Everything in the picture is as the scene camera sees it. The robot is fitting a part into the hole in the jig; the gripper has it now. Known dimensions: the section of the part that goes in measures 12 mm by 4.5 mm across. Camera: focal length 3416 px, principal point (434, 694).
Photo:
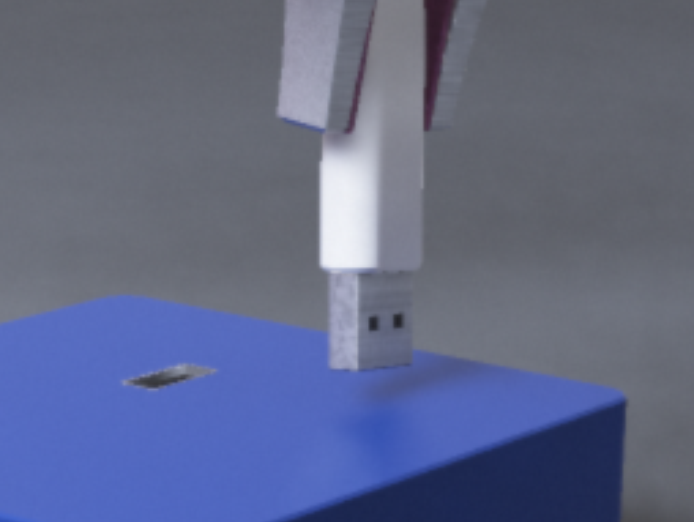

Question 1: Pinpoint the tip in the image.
(370, 367)

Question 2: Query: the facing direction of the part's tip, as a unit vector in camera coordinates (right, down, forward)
[-0.01, 0.98, 0.19]

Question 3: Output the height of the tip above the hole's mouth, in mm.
3.6 mm

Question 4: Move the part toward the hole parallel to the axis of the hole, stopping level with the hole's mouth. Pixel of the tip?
(369, 396)

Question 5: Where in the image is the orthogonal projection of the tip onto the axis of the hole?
(169, 348)

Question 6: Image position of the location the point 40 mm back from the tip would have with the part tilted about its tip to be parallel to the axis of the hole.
(378, 40)

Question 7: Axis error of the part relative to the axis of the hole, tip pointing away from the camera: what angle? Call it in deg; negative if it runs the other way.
-8

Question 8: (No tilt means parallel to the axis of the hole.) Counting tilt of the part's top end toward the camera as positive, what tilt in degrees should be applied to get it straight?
8°

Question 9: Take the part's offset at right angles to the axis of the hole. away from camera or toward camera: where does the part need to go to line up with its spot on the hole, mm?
away from camera, 7.9 mm

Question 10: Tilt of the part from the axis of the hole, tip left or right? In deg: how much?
0 degrees

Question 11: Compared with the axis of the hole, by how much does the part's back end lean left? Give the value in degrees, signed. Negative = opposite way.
0

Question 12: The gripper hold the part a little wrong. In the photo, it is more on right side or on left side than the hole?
Right side

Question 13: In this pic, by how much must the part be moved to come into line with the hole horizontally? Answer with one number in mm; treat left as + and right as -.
+24.9 mm
